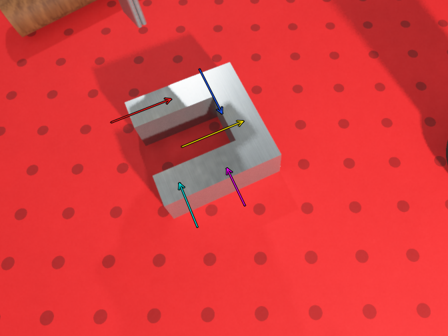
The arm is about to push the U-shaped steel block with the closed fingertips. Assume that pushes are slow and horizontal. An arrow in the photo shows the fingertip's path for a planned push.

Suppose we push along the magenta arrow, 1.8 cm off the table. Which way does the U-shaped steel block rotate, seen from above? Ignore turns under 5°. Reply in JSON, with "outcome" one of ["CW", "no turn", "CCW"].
{"outcome": "no turn"}
